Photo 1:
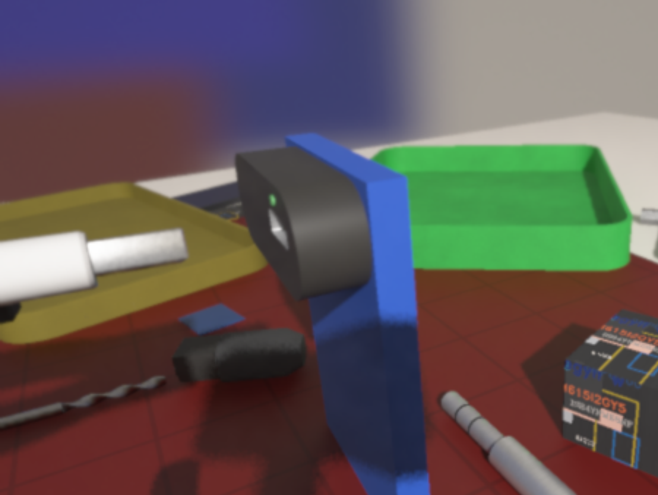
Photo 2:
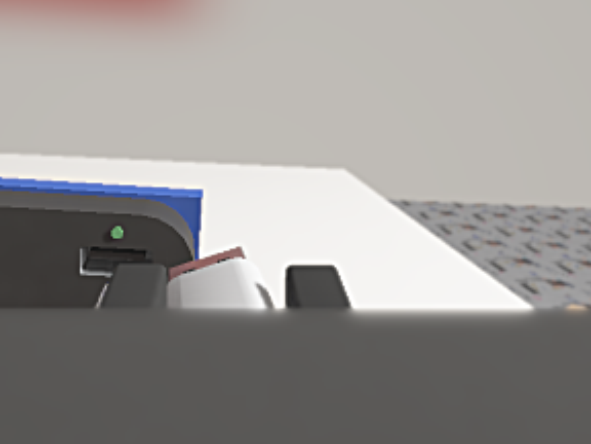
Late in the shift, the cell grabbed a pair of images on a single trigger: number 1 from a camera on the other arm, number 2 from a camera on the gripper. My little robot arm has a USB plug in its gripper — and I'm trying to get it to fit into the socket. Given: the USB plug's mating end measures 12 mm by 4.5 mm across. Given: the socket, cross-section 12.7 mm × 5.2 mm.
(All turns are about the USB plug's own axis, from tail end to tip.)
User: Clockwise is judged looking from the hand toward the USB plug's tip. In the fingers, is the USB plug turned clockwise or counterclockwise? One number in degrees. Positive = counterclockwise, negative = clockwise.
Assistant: 17

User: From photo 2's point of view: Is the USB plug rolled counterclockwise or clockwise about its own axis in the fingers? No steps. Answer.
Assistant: counterclockwise
